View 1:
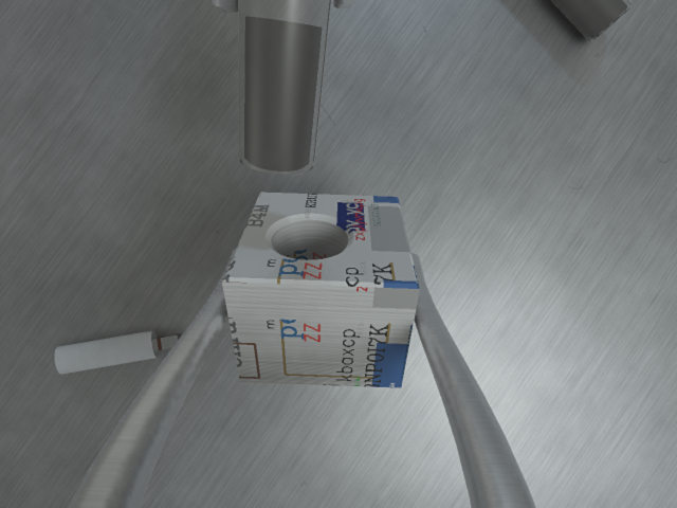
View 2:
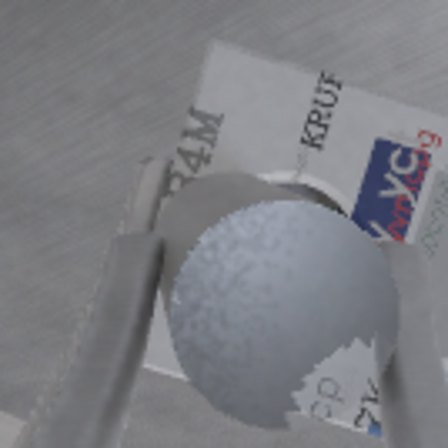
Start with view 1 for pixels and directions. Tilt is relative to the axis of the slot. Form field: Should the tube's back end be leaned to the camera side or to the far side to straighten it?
The back end should be leaned 2° to the camera side.
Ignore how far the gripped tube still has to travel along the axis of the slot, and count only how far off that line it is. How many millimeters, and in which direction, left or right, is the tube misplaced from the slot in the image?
10.3 mm, left
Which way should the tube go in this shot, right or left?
It should go right.
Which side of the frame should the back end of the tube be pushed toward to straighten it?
Left
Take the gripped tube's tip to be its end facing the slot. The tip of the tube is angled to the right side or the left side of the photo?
It is angled to the left side.
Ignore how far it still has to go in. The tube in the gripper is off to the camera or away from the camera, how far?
Away from the camera, 3.6 mm.
